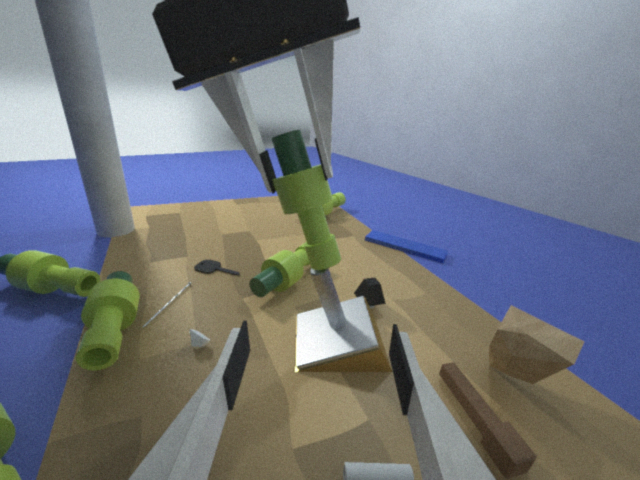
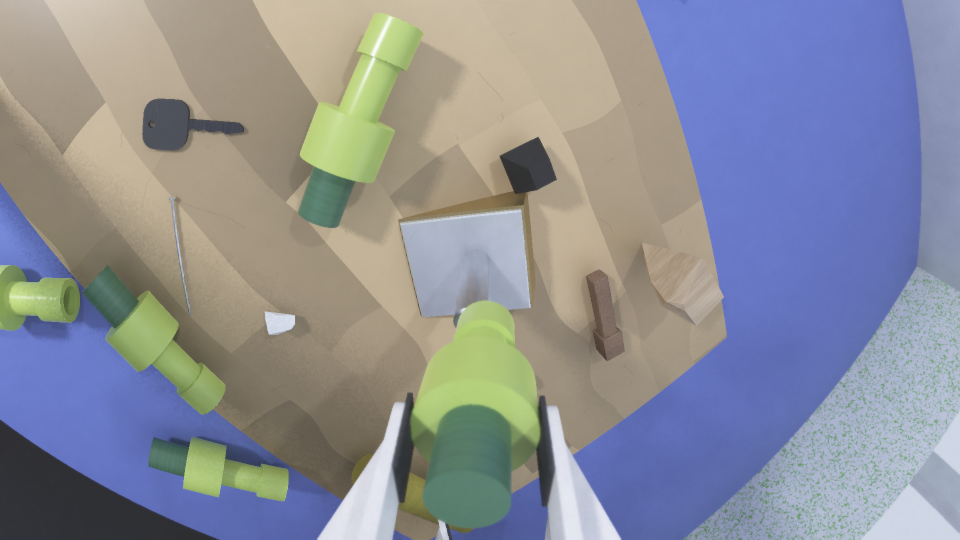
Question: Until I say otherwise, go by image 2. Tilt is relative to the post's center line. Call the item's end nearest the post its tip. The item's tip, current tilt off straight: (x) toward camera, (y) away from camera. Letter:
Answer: y
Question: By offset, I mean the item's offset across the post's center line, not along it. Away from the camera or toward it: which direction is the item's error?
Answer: Toward the camera.
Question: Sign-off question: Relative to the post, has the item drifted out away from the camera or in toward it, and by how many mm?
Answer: In toward the camera, 1 mm
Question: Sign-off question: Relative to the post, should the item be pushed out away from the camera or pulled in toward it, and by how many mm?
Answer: Out away from the camera, 1 mm
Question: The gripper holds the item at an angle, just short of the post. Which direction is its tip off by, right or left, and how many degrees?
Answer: Right, 2 degrees
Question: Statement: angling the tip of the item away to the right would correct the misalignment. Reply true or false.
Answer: false
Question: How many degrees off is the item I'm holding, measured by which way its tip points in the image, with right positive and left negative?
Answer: 2°
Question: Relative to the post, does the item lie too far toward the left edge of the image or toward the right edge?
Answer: It lies too far toward the right edge.
